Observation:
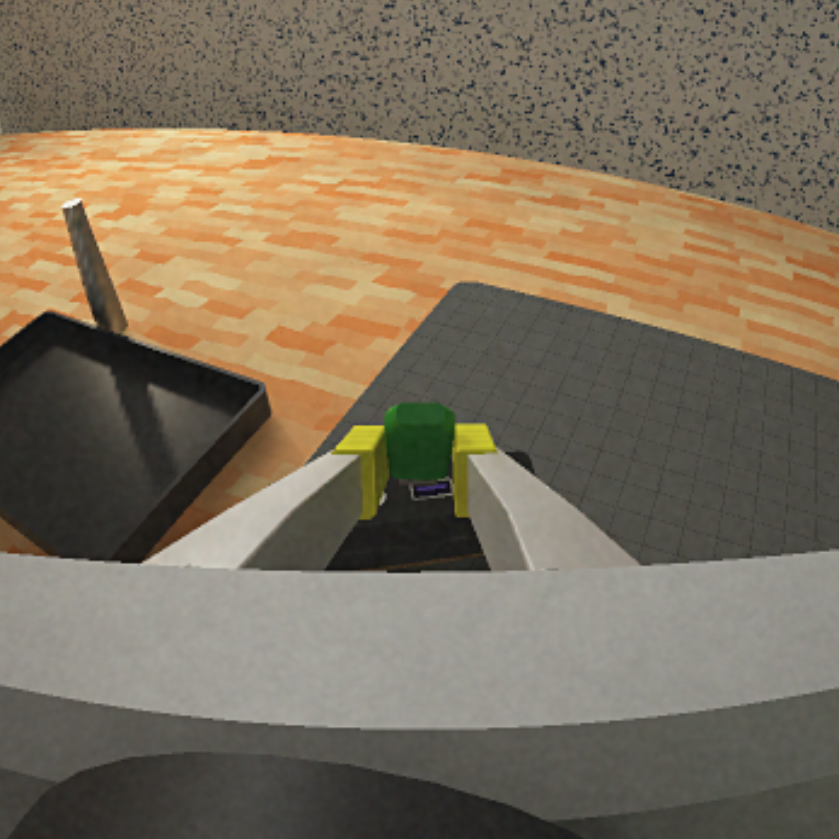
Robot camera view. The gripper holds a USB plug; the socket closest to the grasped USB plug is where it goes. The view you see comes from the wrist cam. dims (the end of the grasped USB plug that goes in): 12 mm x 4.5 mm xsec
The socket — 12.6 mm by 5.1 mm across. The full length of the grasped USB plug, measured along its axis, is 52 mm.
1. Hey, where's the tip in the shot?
(418, 478)
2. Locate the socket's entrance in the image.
(432, 488)
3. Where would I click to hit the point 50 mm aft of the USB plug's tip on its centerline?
(420, 417)
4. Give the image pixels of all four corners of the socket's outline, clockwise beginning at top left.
(412, 484), (449, 479), (452, 493), (414, 498)
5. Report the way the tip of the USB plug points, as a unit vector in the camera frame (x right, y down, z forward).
[-0.08, 0.38, 0.92]
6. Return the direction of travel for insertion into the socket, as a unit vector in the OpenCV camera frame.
[-0.05, 0.55, 0.84]
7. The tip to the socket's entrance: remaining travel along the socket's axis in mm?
8.6 mm
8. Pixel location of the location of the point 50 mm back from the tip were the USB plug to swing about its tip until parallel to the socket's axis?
(415, 383)
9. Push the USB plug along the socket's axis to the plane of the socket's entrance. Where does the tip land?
(418, 490)
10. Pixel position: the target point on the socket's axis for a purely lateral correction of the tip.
(432, 476)
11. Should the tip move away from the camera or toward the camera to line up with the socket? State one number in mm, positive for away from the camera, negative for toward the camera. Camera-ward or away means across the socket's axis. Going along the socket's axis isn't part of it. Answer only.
0.6
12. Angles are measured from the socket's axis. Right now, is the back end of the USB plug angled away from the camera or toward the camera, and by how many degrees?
Toward the camera, 11 degrees
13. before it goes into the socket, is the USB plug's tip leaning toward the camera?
no
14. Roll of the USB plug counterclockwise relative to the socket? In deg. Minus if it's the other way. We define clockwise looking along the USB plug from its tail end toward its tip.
-9
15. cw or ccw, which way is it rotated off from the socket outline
cw
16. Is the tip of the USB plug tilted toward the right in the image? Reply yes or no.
no
